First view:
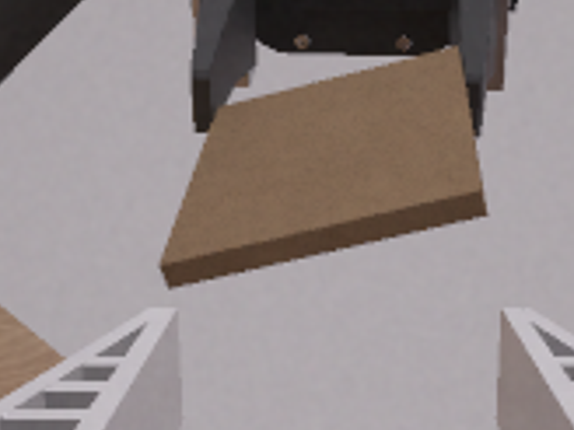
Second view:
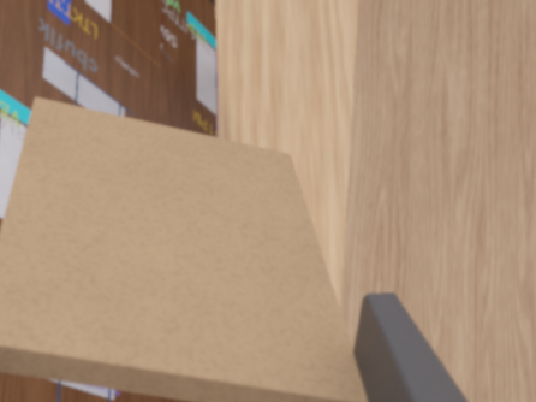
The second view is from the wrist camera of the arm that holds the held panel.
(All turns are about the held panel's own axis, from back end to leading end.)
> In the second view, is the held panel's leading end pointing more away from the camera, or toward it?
Away
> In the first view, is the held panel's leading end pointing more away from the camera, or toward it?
Toward
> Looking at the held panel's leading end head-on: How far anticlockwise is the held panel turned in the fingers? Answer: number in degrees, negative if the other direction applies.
+15.5
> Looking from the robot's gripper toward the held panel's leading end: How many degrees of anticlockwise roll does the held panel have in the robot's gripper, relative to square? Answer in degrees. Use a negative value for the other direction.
-15.5
